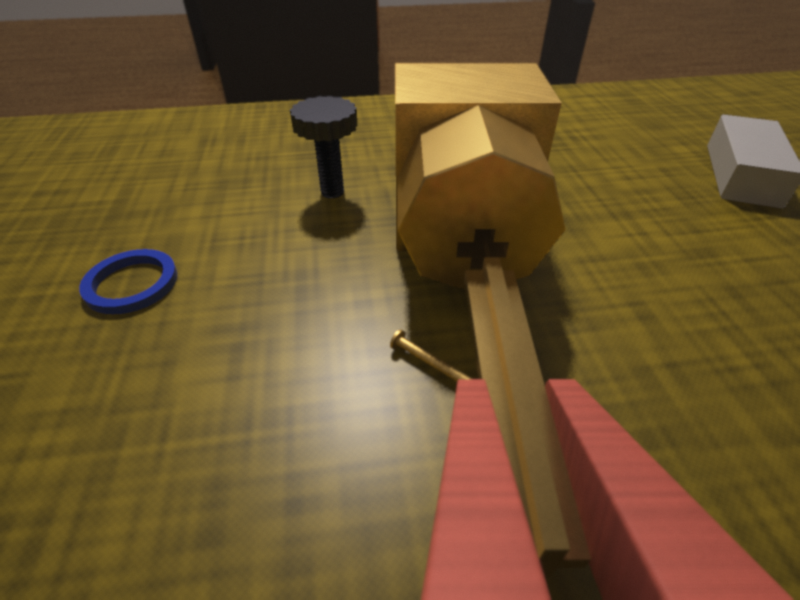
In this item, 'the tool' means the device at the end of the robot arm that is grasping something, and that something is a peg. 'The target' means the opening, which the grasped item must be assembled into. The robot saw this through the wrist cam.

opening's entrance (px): (482, 249)
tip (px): (488, 276)
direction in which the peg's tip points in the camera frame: [0.00, -0.69, 0.72]
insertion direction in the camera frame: [-0.01, -0.69, 0.72]
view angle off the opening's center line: 38.8°
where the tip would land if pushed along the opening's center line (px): (482, 249)
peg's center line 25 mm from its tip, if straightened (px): (501, 336)

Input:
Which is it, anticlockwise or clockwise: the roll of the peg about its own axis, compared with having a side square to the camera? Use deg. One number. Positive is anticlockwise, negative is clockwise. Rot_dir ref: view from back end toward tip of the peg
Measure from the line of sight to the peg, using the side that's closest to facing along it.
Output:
-16.0

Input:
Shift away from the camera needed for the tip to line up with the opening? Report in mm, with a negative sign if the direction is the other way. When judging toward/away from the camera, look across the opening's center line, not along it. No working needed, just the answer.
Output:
0.1
